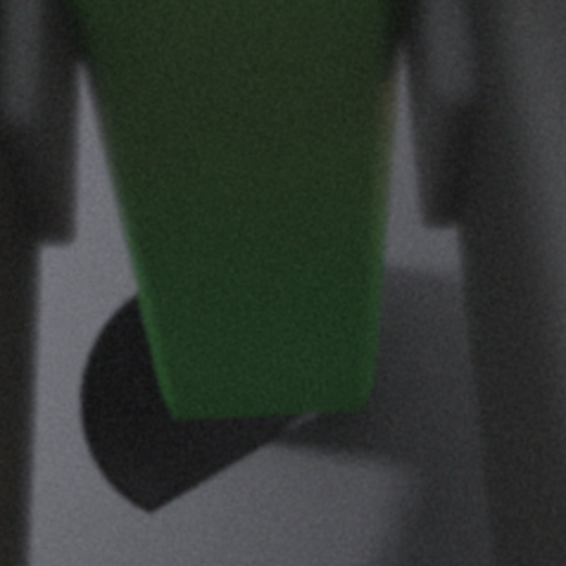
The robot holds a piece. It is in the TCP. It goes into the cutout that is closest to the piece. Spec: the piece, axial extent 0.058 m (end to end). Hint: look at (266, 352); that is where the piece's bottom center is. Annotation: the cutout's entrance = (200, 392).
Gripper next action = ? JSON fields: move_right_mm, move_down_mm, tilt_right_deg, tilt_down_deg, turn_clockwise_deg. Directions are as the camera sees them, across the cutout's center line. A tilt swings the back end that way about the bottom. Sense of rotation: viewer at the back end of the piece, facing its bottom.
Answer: {"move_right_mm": -4.2, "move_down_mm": 2.0, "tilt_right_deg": -6, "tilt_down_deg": 7, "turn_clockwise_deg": -26}
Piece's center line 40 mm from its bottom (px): (239, 15)
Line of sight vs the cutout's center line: 15°
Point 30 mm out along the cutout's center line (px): (92, 258)
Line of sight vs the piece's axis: 19°
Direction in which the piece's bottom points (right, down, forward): [0.04, 0.56, 0.83]
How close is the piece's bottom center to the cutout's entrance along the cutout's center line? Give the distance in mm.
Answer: Unclear from nearly end-on: roughly 0 to 8 mm. A look from the side would settle it.
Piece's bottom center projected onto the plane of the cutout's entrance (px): (268, 357)
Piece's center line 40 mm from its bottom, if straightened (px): (135, 126)
